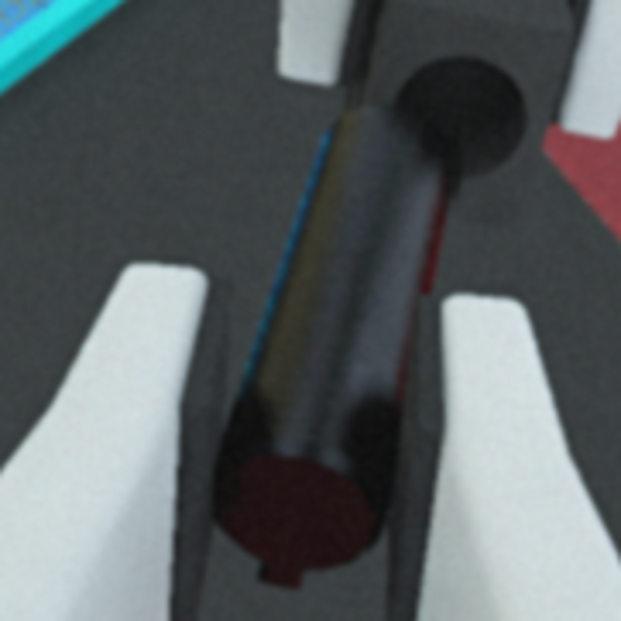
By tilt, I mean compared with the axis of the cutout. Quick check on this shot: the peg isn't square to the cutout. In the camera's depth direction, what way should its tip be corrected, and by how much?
Away from the camera, 7°
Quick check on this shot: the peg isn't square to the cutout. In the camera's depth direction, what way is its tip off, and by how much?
Toward the camera, 7°
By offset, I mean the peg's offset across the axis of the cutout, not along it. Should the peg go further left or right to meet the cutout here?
right
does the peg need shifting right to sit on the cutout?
yes
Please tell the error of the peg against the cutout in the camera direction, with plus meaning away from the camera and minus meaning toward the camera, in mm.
+2 mm
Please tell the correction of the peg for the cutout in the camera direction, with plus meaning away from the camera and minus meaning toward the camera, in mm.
-2 mm
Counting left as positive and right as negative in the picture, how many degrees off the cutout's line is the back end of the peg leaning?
8°
